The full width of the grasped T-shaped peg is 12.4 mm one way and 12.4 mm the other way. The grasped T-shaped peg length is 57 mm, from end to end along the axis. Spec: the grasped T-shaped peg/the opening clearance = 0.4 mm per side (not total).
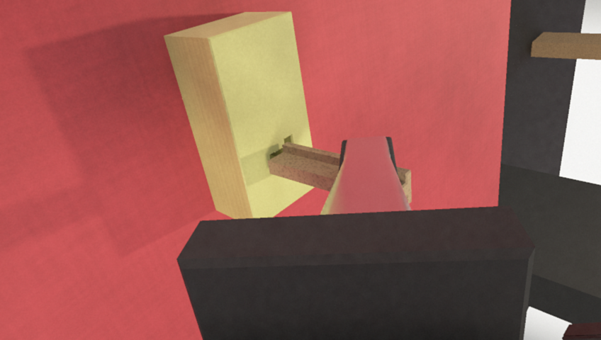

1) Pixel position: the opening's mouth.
[283, 155]

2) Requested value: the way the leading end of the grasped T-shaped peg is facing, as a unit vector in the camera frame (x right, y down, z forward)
[-0.75, -0.21, 0.62]

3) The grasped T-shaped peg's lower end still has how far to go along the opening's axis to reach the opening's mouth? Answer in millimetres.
1.8 mm

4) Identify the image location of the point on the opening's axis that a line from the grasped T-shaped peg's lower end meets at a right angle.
[286, 156]

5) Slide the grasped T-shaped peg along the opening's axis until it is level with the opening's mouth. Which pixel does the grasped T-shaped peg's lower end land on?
[275, 160]

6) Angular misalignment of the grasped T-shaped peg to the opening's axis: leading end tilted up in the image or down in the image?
down

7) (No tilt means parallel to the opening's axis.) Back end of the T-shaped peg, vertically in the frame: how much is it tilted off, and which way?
2°, up

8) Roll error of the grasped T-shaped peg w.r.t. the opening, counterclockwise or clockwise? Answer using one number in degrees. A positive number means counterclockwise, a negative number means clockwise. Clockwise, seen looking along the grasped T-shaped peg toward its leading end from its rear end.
-3

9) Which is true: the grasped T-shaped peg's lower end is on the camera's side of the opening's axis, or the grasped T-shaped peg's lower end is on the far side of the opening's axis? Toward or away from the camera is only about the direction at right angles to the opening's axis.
camera's side

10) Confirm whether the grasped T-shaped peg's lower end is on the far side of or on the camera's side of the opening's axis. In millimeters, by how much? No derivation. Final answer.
camera's side, 3.8 mm
